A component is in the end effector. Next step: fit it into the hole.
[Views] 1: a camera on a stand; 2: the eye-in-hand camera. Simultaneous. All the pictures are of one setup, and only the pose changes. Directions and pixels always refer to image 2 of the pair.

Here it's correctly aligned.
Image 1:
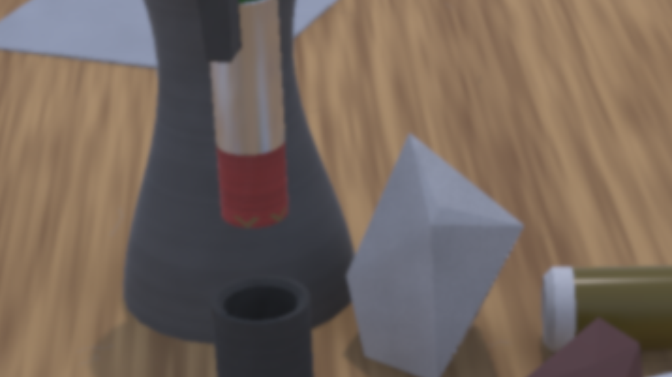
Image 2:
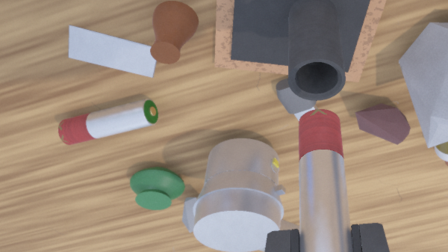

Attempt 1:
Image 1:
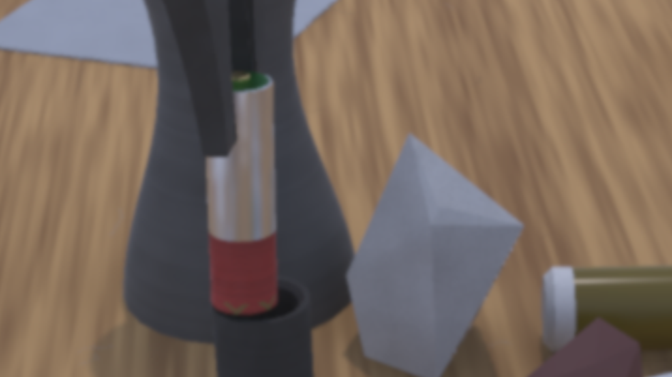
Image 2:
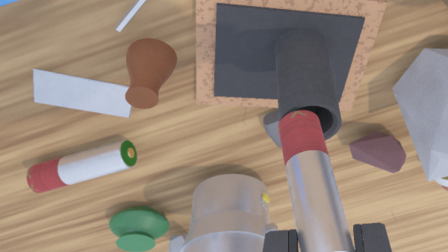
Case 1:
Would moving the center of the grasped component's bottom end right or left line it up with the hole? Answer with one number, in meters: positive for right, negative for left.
0.0041
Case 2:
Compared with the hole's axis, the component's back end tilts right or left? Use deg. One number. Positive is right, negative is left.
6
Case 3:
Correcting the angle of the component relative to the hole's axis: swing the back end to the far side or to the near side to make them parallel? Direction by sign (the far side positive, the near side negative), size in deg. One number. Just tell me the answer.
0
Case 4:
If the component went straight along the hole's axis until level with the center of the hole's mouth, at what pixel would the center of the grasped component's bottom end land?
[298, 121]
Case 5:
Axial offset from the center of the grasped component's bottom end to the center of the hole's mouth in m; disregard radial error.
0.0012 m
